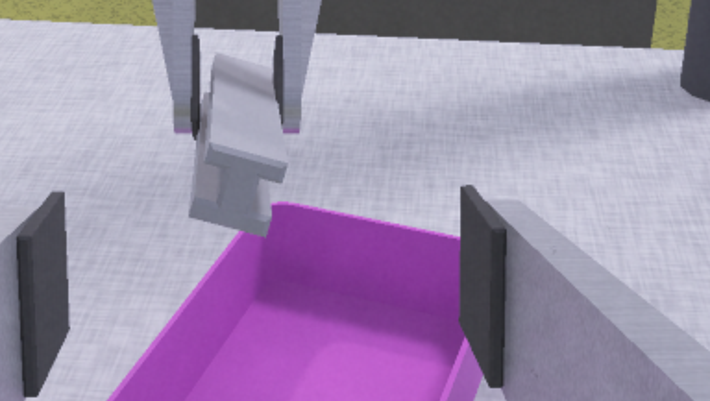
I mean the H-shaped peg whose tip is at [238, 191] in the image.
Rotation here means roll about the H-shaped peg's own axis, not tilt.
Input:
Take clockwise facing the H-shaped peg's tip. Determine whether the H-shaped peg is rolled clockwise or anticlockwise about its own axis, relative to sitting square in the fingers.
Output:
Clockwise
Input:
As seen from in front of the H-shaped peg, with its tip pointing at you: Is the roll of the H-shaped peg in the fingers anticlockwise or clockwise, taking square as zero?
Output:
Clockwise
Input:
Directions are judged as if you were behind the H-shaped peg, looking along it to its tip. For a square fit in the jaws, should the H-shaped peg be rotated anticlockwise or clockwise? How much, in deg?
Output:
Clockwise, 16°
